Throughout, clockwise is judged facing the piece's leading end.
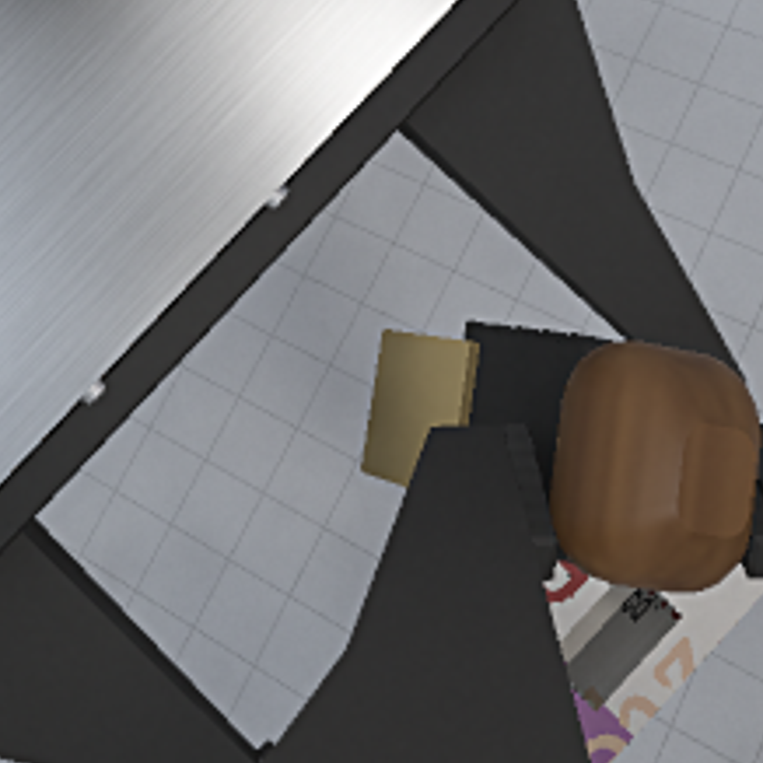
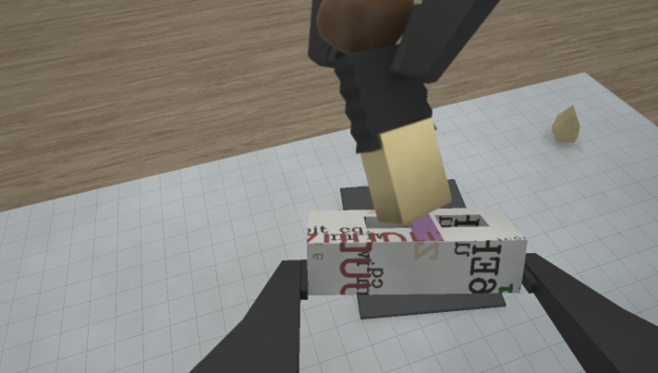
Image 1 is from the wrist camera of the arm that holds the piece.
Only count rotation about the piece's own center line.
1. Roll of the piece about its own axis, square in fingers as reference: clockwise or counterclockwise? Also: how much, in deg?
11° counterclockwise
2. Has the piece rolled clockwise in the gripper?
No
